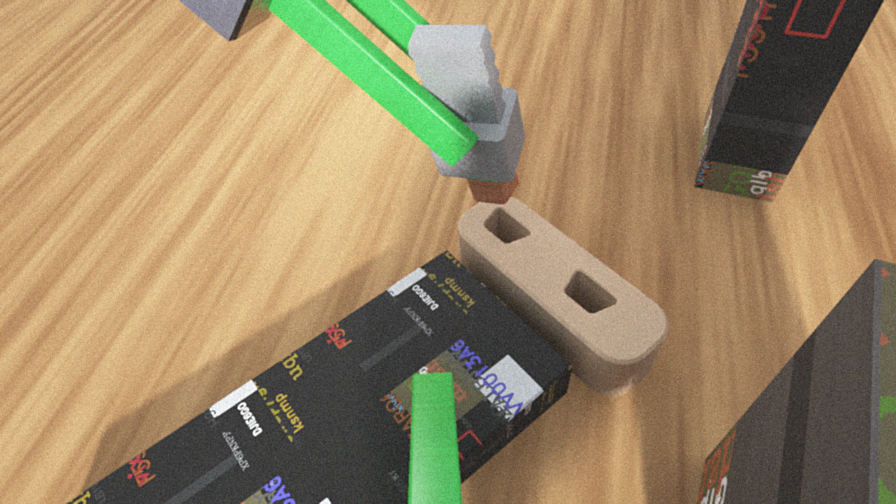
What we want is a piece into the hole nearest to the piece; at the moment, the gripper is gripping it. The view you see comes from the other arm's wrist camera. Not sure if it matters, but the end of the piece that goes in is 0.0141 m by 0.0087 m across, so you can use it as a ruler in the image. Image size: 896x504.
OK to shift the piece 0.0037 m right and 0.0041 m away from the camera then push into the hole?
No. That move goes the wrong way. Tilt the piece's back end 9° right and 10° away from the camera, pivoting on its lower end. Roll it 33° clockwise, as seen from its back end. Shift the piece 0.0037 m right and 0.0041 m towards the camera. Then slide it straight in.
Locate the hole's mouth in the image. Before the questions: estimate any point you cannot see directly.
(505, 226)
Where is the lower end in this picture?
(493, 191)
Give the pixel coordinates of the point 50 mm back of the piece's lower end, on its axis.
(454, 62)
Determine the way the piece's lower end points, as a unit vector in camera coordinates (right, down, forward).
[0.24, 0.48, 0.85]
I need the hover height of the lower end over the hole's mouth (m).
0.0109 m
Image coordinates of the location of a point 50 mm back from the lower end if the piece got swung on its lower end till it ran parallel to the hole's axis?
(493, 34)
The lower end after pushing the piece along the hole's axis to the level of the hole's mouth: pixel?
(493, 216)
